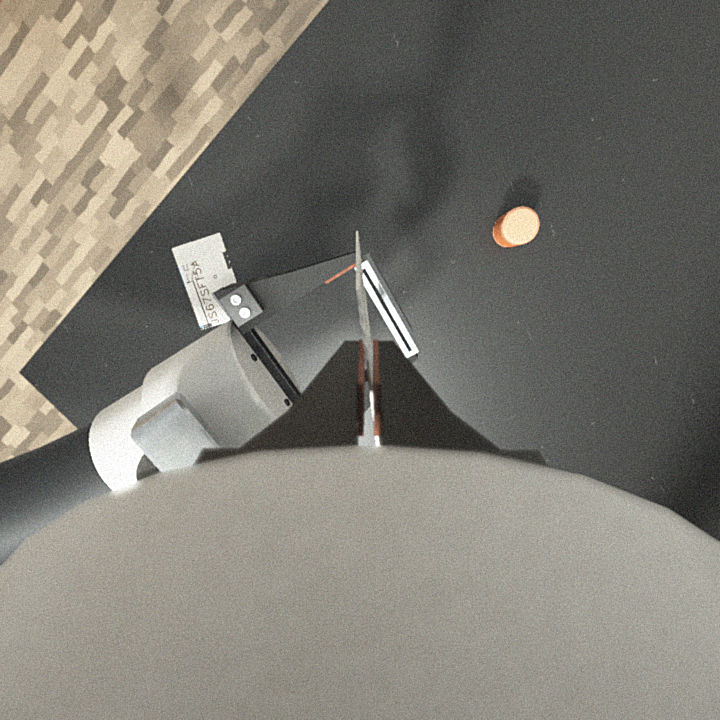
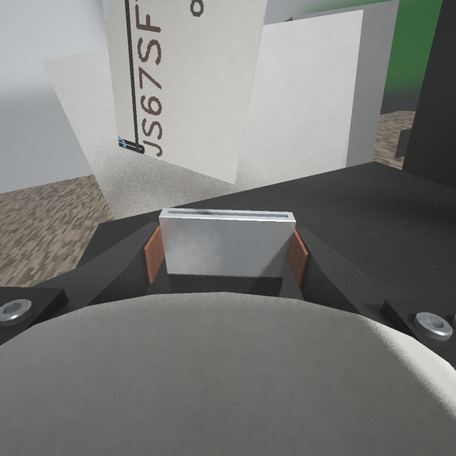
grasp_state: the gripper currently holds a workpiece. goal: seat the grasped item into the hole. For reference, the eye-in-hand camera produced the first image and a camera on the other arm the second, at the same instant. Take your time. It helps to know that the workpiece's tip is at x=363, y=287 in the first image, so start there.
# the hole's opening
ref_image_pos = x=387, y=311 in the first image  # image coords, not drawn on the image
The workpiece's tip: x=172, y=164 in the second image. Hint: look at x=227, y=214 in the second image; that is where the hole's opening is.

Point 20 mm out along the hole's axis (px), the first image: x=389, y=321
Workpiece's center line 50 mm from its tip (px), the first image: x=366, y=328
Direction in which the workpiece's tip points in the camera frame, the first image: [-0.01, -0.48, 0.88]
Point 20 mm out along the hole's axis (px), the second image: x=229, y=172
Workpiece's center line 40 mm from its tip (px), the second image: x=174, y=36
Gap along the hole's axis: 23.3 mm
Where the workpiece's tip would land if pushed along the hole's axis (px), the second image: x=177, y=214
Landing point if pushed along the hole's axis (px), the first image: x=365, y=279
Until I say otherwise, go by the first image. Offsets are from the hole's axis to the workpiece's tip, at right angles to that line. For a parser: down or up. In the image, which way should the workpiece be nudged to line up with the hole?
down
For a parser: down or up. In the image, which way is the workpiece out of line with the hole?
up
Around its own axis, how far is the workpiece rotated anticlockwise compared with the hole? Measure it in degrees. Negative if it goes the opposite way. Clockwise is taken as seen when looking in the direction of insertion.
-24
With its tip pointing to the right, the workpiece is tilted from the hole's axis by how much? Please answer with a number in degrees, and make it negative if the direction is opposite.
-3
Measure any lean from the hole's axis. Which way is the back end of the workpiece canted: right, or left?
It's canted right.
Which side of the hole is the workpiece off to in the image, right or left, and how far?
Left, 13.1 mm
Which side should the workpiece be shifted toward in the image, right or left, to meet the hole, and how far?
Right, 13.1 mm
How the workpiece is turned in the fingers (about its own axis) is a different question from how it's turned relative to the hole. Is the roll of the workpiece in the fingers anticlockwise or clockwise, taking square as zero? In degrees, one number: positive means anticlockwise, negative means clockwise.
6
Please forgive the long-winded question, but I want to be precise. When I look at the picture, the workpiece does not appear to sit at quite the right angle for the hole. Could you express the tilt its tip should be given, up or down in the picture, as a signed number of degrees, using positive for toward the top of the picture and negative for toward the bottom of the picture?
-6°
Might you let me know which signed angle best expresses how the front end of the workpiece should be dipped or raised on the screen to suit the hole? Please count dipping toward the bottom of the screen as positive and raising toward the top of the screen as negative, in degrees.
+6°
